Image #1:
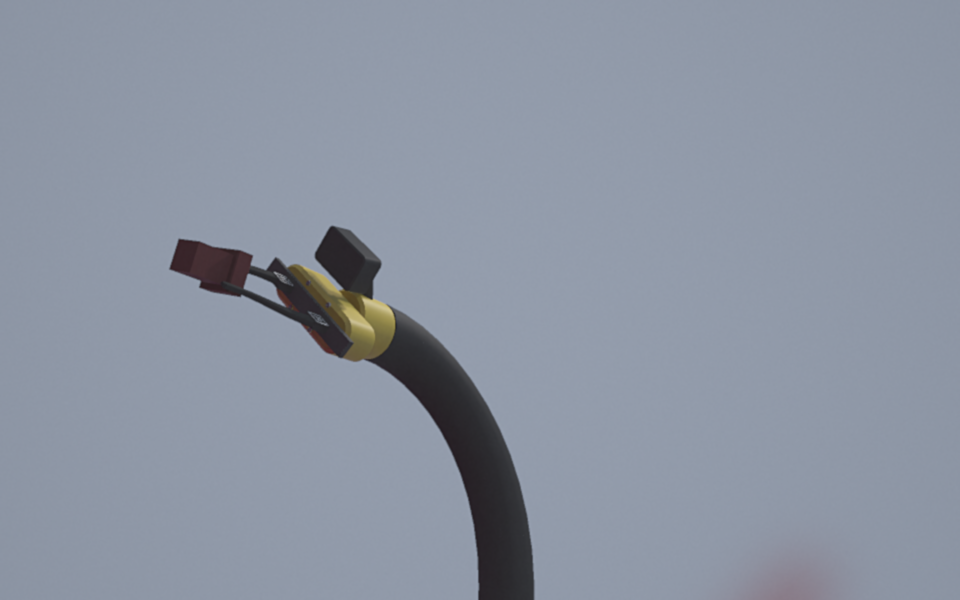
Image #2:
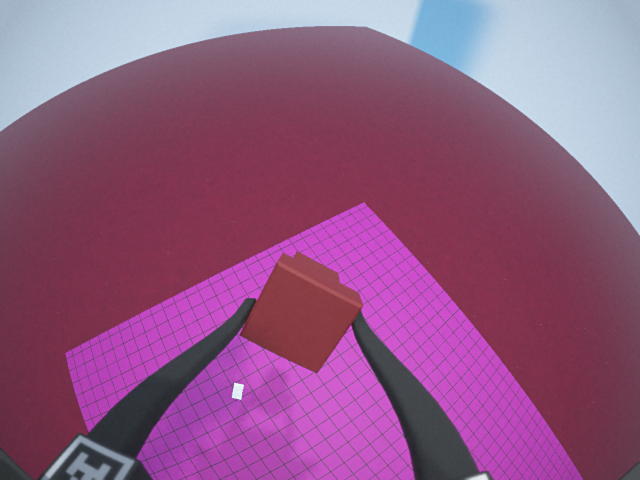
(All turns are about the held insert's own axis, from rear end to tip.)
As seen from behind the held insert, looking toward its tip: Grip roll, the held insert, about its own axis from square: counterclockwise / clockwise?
clockwise

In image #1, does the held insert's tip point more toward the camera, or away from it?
toward
